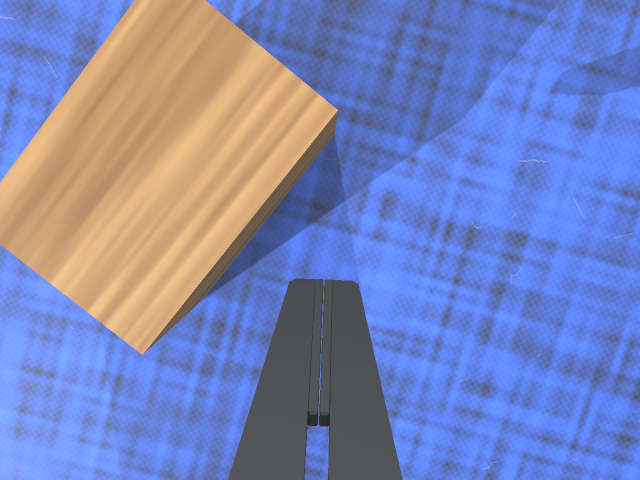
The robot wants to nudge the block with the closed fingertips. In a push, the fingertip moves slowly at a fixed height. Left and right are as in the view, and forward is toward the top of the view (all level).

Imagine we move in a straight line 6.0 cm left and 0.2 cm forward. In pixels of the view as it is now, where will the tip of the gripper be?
(75, 276)

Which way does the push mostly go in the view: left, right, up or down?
left

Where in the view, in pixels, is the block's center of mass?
(185, 170)

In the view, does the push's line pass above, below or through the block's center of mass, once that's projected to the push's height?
Below it

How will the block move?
It slides, and turns clockwise by about 35° (seen from above).

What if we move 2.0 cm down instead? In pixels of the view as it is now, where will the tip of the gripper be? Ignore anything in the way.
(324, 271)

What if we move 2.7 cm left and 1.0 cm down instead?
(220, 277)
